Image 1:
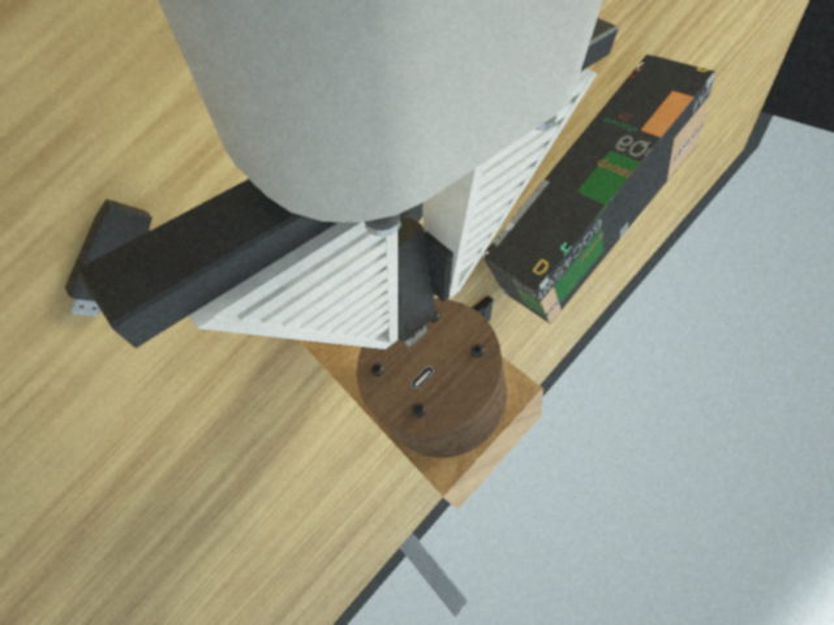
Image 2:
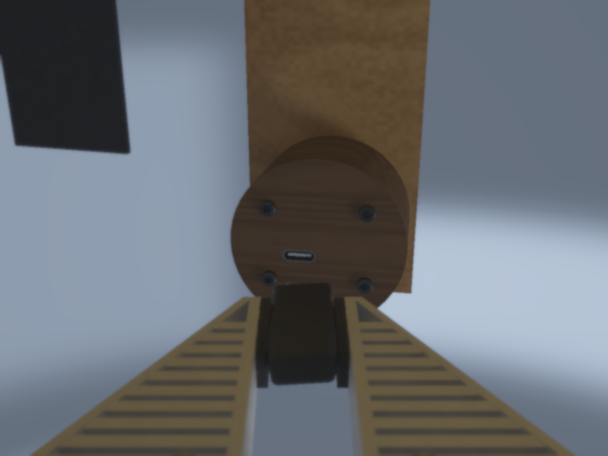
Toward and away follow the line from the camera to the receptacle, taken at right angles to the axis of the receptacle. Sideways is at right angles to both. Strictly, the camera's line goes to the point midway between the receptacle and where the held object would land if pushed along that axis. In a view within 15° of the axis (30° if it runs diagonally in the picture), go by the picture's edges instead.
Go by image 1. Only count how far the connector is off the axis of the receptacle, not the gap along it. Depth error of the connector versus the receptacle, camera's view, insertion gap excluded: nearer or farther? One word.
farther
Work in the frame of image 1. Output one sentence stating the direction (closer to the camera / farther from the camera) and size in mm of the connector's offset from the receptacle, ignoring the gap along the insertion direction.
The connector is 2.6 mm farther from the camera.
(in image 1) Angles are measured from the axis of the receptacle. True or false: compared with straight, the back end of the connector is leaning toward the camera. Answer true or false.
false
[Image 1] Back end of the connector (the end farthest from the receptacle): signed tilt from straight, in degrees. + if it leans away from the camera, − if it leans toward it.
4°
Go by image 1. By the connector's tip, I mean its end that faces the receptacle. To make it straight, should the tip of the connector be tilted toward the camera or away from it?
The tip should be tilted 4° away from the camera.
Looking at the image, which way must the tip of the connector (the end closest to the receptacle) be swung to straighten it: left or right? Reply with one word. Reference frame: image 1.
right
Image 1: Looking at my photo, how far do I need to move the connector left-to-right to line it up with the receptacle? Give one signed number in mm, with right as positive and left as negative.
-4.2 mm
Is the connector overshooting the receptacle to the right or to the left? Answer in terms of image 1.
right
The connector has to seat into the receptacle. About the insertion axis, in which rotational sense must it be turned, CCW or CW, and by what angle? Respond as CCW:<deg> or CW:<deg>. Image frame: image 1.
CW:4
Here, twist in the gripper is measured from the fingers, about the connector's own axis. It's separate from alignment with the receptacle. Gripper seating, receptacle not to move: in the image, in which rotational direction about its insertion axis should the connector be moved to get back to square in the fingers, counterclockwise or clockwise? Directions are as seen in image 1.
Clockwise
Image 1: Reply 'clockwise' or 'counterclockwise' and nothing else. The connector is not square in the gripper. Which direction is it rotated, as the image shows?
counterclockwise
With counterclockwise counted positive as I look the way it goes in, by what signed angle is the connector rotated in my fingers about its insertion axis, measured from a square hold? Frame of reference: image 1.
4°
